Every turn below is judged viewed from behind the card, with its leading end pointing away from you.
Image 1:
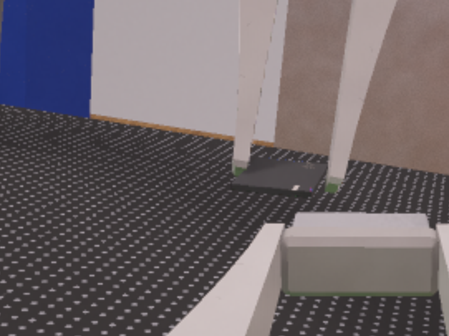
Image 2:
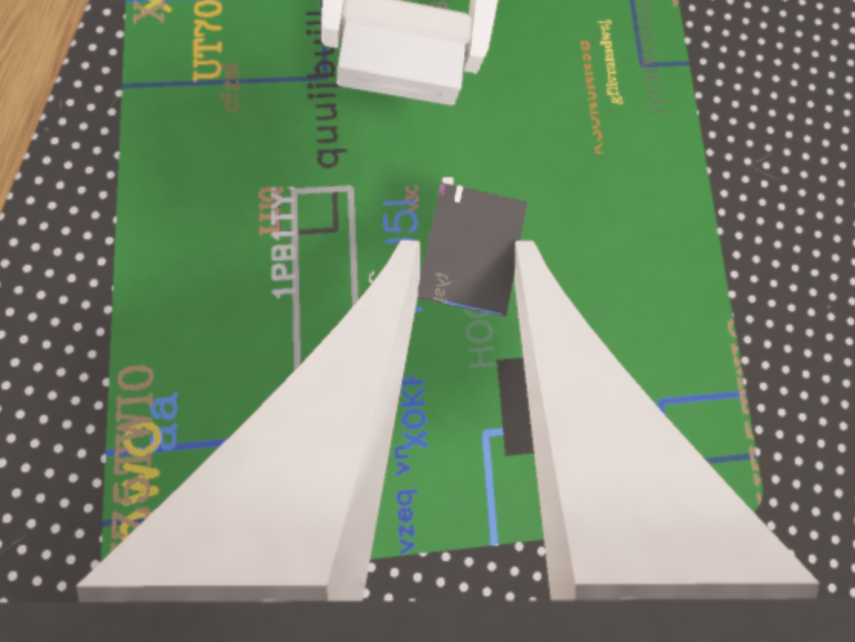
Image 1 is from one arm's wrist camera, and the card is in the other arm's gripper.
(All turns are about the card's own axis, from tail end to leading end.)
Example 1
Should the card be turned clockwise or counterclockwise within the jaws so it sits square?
counterclockwise
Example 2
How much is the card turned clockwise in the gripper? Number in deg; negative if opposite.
8
